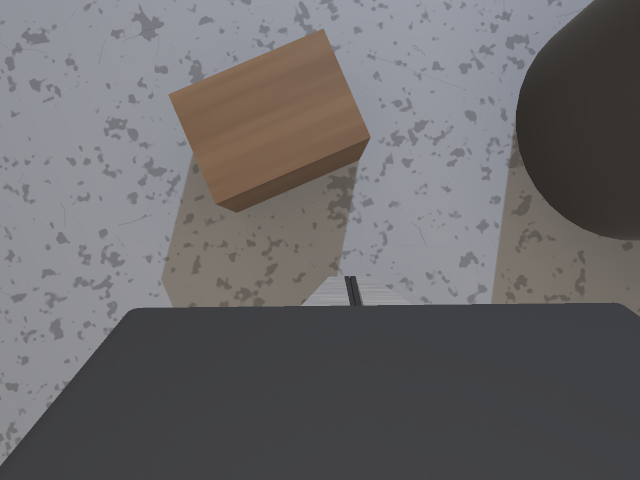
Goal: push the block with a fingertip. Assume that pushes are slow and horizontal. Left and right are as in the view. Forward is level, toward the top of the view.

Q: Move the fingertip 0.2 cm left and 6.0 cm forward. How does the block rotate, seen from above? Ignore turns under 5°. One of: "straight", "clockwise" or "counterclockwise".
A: counterclockwise
